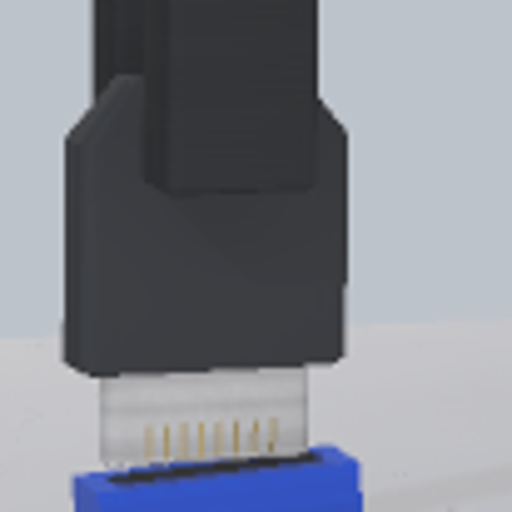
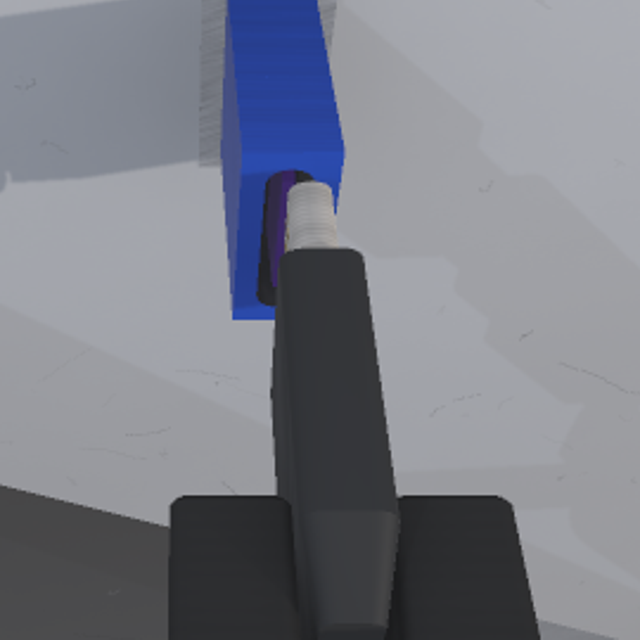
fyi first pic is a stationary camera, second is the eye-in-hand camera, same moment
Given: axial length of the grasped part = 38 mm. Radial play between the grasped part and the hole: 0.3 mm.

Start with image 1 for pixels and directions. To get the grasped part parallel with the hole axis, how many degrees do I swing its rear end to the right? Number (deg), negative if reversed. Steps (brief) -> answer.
Tip at (203, 457)
20 mm back along its center line: (206, 258)
If it were straight, that would be at (191, 258)
The difference has a component of 14.3 px to the right
At about 10.21 px/mm, that's 14.3 / 10.21 = 1.4 mm
Its rear end leans asin(1.4 / 20) = 4° that way, so its tip points to the left
Final answer: -4
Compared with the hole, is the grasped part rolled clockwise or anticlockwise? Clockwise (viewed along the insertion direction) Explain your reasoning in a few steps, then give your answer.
Across its tip, its midline runs from (100, 463) to (305, 451)
Matched to the hole, that would run from (99, 462) to (306, 451)
So it's rolled about 2° anticlockwise
Final answer: Anticlockwise
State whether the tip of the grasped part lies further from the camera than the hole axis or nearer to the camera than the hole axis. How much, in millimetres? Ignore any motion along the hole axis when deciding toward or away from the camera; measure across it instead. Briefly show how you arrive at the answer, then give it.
Image 1: tip at (203, 457), hole at (215, 468)
Image 2: tip at (304, 245), hole at (284, 242)
Let g be the gap along the axis, d the offset away from image 1's camera, and s the offset to the right in image 1
s ≈ -1.1 mm
In image 1 it looks 1.2 mm out along the axis: 0.98 g + 0.2 d = 1.2
In image 2 it looks 2.0 mm across the axis (right is positive): 0.92 d - 0.4 s = 2.0
Solving: g = 0.9 mm, d = 1.7 mm
Final answer: Further, 1.7 mm
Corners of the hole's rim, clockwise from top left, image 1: (102, 476), (314, 451), (328, 460), (115, 485)
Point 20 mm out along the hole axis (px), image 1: (204, 269)
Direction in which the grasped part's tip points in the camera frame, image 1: [-0.03, 0.99, 0.16]
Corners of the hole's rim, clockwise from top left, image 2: (266, 170), (317, 170), (299, 306), (255, 306)
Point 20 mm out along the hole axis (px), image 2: (305, 422)
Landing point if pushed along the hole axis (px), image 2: (304, 238)
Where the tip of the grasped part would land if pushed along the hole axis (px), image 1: (204, 465)
